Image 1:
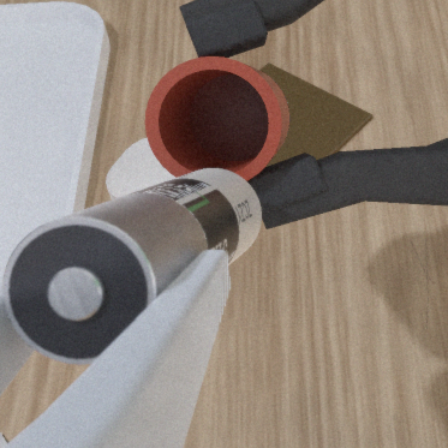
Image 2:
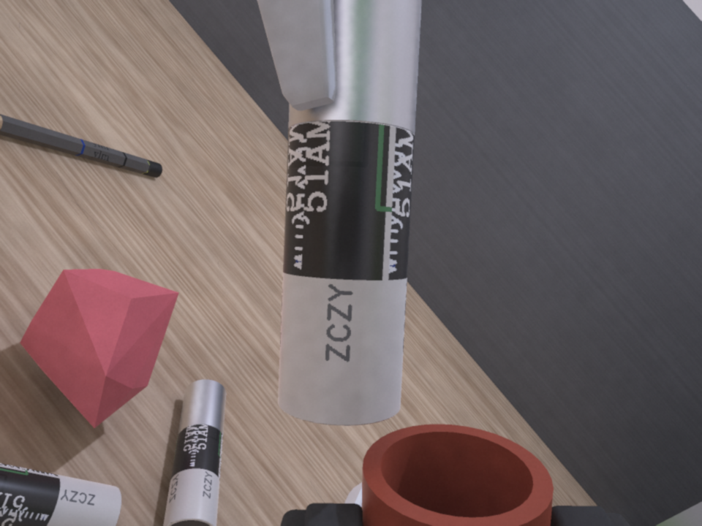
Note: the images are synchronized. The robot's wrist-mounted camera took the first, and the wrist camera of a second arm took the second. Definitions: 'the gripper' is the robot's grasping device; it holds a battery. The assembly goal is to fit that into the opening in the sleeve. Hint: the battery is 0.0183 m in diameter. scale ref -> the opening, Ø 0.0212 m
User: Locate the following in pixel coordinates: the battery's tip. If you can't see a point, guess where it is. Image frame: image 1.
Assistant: (214, 215)

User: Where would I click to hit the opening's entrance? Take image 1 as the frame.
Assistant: (214, 123)

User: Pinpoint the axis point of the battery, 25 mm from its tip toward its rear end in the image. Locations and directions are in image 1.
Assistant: (176, 236)

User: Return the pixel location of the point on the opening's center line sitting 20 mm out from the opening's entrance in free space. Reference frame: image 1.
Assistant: (200, 126)

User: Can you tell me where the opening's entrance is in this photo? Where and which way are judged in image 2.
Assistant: (454, 468)

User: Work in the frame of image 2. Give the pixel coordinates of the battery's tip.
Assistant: (339, 405)

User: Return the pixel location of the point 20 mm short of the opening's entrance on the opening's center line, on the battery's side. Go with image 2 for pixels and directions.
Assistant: (461, 334)

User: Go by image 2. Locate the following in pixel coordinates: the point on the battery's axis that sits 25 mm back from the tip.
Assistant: (346, 238)

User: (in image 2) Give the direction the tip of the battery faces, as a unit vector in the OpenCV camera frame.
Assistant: [-0.05, 1.00, 0.06]

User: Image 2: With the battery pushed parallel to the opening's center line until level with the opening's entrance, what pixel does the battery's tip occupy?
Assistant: (338, 447)

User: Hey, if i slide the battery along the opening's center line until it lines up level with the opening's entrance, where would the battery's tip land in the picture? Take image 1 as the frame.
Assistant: (218, 210)

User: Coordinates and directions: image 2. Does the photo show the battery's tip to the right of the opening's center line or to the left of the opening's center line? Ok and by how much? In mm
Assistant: 17.1 mm left

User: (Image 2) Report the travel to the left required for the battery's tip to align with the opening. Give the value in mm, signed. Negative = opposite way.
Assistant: -17.1

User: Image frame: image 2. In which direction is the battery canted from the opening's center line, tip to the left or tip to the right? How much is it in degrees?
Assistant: 1° left

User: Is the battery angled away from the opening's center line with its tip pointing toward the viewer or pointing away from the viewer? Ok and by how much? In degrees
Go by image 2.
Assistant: 7° toward

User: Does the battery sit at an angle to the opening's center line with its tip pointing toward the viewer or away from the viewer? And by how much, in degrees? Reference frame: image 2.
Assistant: 7° toward

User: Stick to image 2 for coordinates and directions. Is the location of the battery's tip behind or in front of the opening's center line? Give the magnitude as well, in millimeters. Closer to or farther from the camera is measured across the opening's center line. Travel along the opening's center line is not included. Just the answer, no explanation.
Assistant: 3.8 mm behind

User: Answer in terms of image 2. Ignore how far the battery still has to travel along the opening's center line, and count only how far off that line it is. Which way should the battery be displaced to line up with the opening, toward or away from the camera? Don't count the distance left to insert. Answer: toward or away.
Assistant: toward
